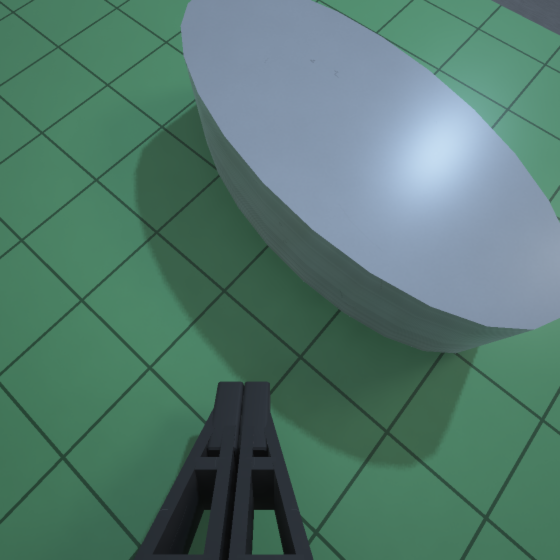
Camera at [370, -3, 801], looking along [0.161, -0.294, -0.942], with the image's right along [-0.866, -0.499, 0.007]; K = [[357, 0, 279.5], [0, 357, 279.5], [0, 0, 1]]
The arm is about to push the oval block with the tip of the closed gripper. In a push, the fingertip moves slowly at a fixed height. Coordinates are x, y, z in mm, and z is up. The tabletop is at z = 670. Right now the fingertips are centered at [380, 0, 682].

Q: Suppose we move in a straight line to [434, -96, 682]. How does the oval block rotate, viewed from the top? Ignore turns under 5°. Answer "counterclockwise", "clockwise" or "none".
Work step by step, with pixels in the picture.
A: The push goes from [245, 399] to [257, 120].
In the picture, it goes mostly up.
The center of mass is at [340, 165]. Projected to the push's height, it's at [336, 179].
The push's line passes left of the center of mass.
Pushing up, left of the center of mass, turns it clockwise.
Answer: clockwise
